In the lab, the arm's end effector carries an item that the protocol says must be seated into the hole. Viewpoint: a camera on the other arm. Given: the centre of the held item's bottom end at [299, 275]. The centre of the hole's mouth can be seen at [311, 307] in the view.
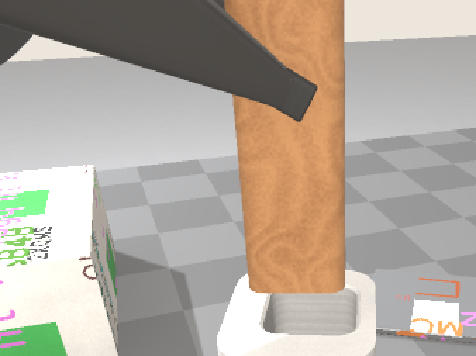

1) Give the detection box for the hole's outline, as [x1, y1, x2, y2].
[259, 283, 357, 334]
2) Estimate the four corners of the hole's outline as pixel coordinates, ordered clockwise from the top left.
[272, 283], [357, 285], [355, 334], [259, 332]
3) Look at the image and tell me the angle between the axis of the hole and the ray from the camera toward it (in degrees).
58 deg
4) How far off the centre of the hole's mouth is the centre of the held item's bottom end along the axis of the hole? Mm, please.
10.8 mm
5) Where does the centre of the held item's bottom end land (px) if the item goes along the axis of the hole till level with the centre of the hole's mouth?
[300, 304]
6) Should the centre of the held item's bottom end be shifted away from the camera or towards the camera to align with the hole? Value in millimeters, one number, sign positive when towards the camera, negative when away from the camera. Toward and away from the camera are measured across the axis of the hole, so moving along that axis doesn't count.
+1.8
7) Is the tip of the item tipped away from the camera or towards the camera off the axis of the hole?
towards
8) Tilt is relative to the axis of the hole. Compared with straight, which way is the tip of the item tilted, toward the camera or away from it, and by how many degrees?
Toward the camera, 8°
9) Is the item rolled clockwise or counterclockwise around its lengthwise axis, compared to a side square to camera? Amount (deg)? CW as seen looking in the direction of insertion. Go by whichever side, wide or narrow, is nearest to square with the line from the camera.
clockwise, 5 deg
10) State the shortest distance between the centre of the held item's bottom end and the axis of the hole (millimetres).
3.9 mm
